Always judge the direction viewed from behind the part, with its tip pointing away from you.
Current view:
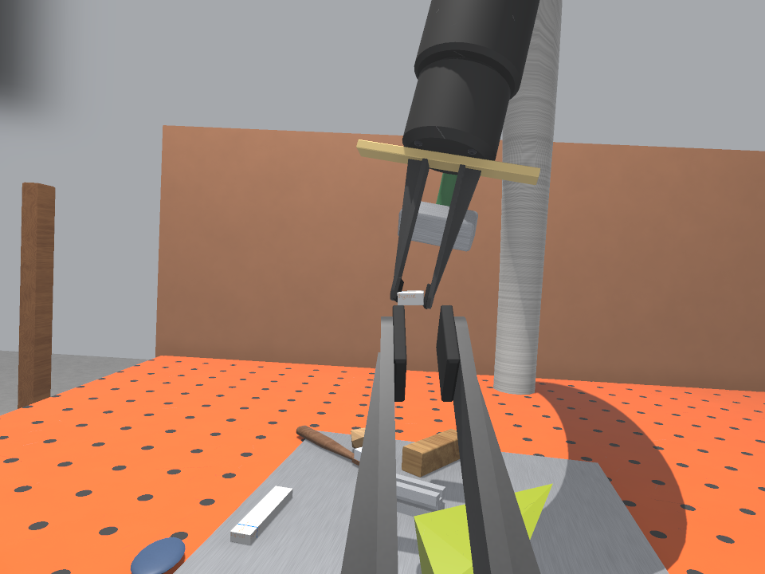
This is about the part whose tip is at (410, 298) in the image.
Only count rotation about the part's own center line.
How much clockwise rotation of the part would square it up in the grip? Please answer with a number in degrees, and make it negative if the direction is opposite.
-13
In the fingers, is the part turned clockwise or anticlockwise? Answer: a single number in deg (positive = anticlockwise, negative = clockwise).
-13
